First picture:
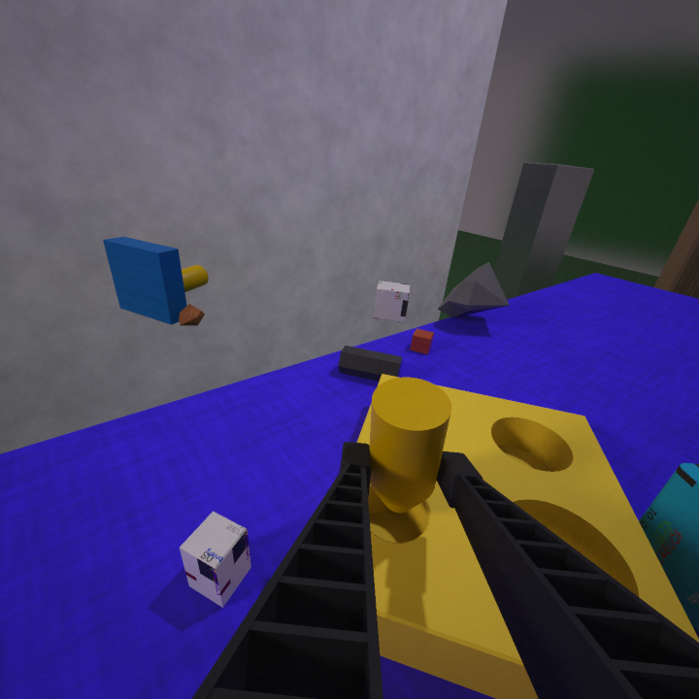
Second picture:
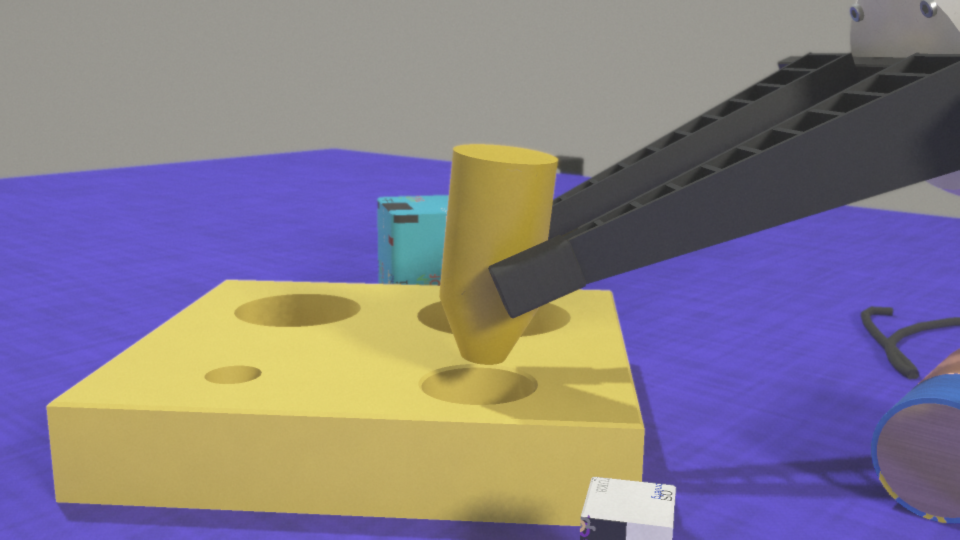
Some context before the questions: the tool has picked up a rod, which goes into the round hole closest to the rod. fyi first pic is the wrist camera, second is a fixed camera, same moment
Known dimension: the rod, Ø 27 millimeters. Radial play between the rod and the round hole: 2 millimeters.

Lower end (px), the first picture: (398, 499)
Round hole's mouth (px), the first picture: (393, 507)
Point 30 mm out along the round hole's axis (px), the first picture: (403, 458)
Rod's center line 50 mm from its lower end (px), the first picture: (409, 413)
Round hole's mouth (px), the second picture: (478, 383)
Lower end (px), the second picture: (483, 356)
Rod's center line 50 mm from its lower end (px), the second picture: (503, 175)
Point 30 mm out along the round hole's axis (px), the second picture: (479, 276)
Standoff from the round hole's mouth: 7 mm
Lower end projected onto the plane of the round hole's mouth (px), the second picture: (482, 381)
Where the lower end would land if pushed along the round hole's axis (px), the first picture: (396, 510)

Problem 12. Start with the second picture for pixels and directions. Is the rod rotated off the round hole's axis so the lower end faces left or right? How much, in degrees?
Left, 5 degrees

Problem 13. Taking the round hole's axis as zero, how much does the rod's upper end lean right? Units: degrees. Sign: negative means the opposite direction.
5

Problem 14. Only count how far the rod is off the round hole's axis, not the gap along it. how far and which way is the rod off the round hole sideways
1 mm right

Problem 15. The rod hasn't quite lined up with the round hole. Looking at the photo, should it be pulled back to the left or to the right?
It should be pulled back to the left.

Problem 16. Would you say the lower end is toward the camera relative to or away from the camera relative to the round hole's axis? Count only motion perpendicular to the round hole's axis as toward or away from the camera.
Away

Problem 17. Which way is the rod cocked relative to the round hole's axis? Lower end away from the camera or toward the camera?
Away

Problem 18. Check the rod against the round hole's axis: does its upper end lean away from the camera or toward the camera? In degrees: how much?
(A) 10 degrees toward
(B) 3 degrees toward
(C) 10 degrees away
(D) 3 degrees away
B
